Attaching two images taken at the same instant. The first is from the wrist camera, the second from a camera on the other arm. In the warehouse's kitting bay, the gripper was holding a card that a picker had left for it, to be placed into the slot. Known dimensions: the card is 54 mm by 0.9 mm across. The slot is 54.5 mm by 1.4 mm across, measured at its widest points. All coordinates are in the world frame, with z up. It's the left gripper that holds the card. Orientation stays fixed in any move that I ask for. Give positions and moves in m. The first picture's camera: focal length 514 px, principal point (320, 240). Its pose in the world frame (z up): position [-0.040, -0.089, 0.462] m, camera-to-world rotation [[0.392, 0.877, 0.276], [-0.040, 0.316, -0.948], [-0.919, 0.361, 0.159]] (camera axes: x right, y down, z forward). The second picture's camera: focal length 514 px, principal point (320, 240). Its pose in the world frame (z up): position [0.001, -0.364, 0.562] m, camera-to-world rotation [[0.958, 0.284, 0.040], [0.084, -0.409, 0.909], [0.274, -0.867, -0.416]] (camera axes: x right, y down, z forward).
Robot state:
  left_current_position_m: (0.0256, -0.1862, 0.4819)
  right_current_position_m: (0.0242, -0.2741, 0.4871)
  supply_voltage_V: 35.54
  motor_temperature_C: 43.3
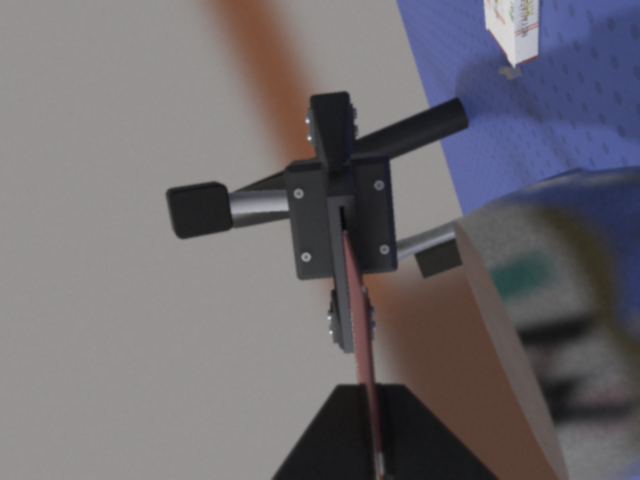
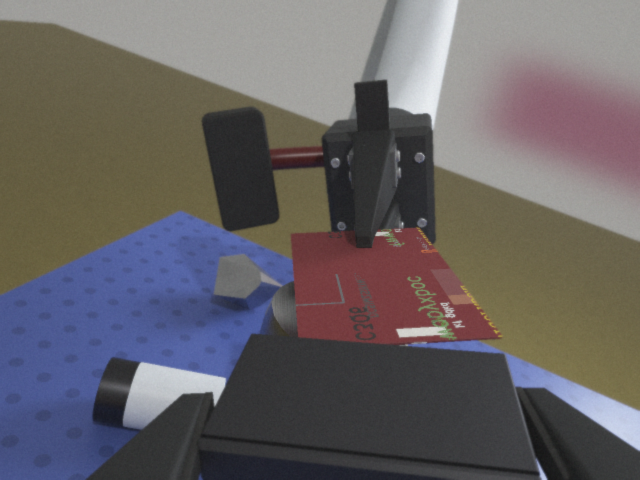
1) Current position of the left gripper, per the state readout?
(0.0256, -0.1862, 0.4819)
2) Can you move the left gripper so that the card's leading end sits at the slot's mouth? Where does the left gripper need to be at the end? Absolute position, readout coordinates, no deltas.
(0.0183, -0.1930, 0.4797)
